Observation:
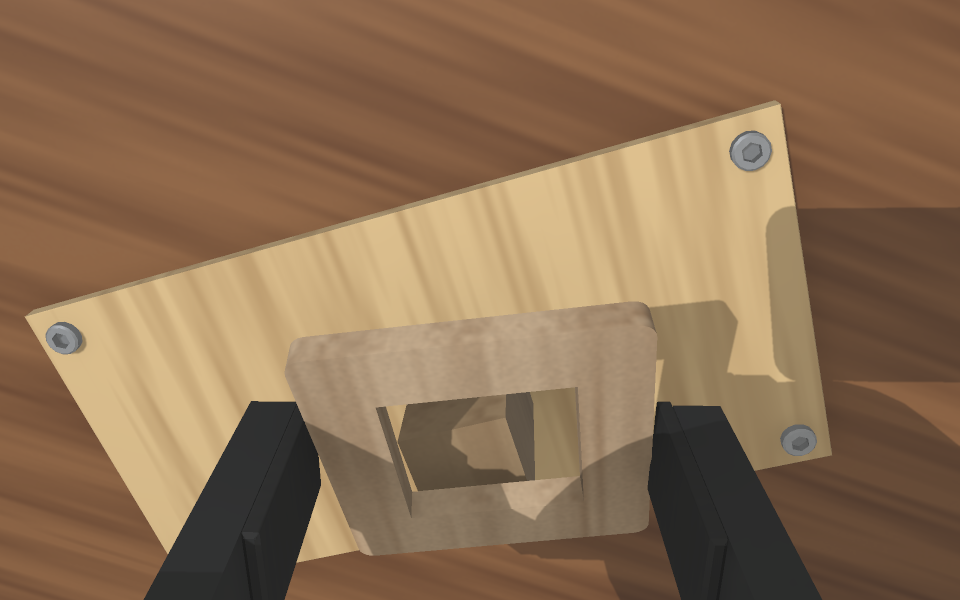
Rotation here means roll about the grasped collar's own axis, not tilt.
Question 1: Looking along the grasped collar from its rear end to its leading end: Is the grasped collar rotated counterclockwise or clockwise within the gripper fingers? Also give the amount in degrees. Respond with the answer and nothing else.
counterclockwise, 6.9°

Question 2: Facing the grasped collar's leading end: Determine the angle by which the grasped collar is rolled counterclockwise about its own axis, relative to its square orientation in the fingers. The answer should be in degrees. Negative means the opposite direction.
-6.9

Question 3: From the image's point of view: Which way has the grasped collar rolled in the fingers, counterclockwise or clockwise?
counterclockwise
